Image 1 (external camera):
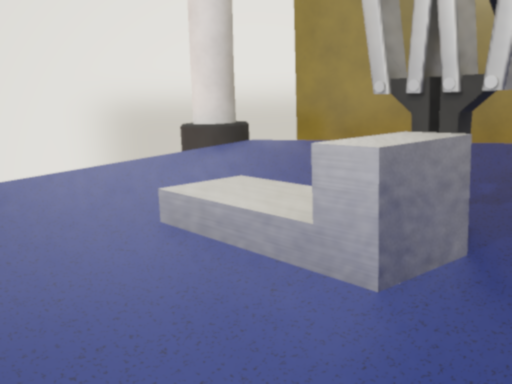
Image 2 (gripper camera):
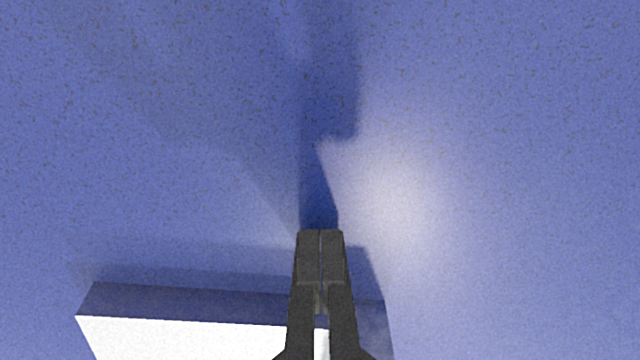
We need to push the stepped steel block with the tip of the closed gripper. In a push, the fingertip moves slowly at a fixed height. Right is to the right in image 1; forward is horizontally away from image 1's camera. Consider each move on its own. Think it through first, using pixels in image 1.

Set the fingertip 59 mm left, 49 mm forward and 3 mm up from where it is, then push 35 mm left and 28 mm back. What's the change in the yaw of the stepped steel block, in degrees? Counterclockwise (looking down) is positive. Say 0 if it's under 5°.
Center of mass: [311, 208]
Path: [288, 187] to [216, 200]
Looking along the push, its line passes 61 mm right of the center of mass.
Pushing on the right turns it counterclockwise.
Answer: 21

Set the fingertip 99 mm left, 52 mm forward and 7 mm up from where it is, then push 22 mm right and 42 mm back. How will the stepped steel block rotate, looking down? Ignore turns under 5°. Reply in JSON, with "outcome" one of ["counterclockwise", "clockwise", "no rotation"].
Center of mass: [311, 208]
Path: [209, 179] to [252, 193]
Looking along the push, its line passes 2 mm right of the center of mass.
That leaves almost no lever to turn it.
Answer: {"outcome": "no rotation"}
